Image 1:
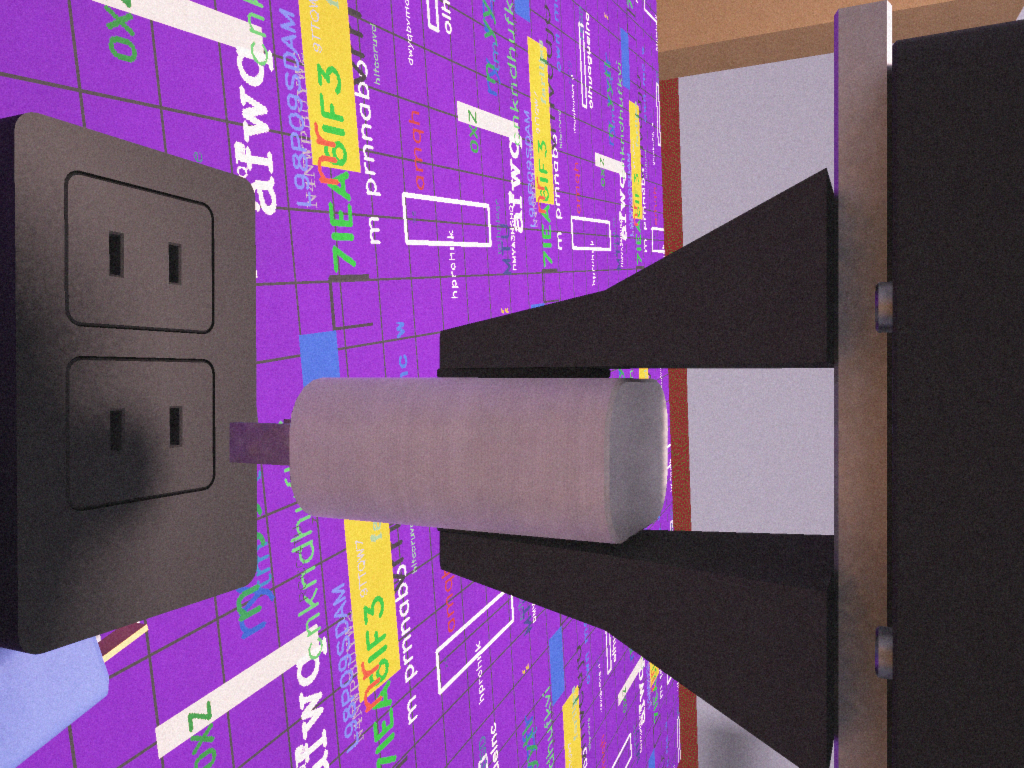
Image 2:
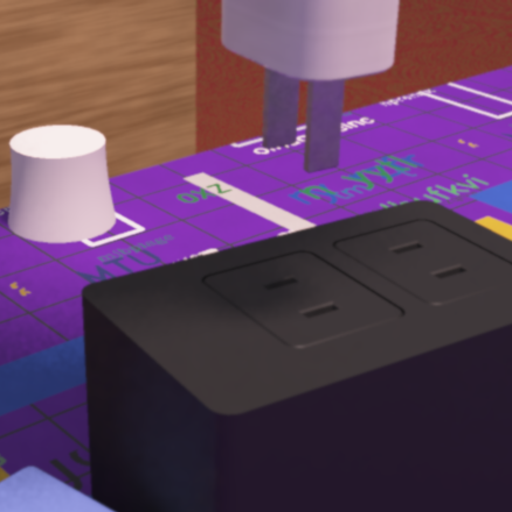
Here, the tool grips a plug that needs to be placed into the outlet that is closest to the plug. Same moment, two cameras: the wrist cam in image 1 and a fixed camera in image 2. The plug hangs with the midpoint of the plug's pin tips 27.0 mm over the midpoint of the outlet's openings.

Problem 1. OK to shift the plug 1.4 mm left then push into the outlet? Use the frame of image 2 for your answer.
Not yet. That move goes the wrong way. Move the plug 1.4 mm right. Then push it straight in.
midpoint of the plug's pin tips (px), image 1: (259, 439)
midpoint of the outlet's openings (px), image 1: (148, 428)
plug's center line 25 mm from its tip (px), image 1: (386, 444)
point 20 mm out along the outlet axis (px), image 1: (231, 431)
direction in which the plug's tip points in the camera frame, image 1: [-0.91, 0.00, 0.41]
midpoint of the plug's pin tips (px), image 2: (299, 157)
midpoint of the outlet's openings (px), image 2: (300, 295)
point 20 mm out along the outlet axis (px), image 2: (305, 195)
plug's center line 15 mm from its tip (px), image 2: (303, 73)
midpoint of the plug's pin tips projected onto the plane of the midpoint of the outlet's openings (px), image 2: (293, 294)
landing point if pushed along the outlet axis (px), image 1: (143, 434)
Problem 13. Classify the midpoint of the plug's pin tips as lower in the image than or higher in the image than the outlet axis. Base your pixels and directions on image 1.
lower
